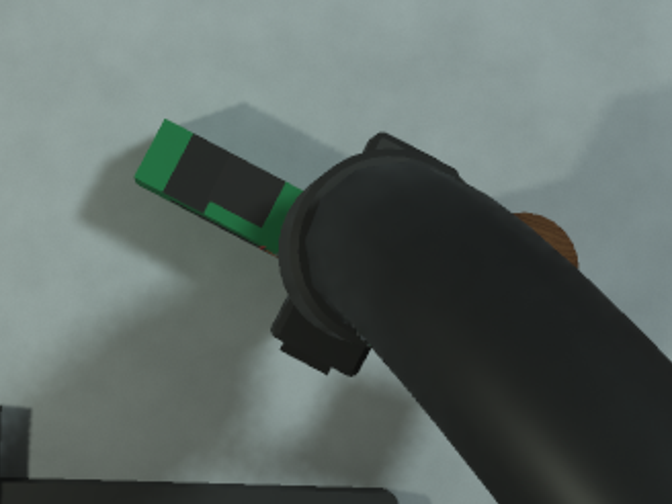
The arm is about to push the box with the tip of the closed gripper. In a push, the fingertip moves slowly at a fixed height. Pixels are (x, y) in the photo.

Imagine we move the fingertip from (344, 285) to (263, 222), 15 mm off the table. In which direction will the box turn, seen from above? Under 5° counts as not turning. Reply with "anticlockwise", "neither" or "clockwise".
neither
